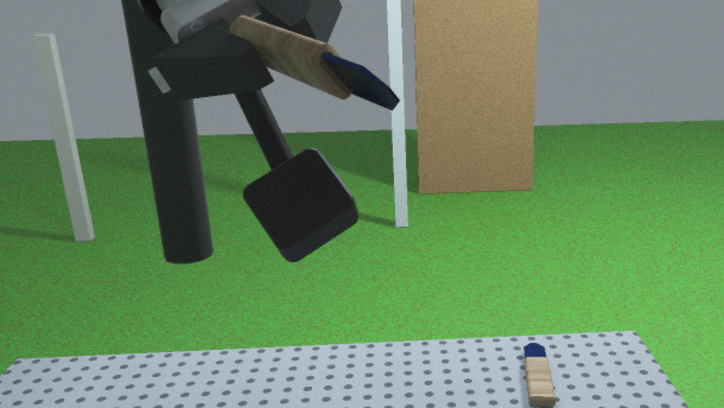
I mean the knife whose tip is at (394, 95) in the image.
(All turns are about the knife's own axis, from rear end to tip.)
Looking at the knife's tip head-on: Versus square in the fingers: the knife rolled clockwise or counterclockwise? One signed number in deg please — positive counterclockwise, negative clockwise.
15
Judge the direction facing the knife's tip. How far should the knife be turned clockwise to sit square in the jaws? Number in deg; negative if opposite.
15
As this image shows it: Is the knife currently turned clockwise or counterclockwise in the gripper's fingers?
counterclockwise
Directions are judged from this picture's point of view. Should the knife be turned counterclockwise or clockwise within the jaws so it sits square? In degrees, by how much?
clockwise, 15 deg
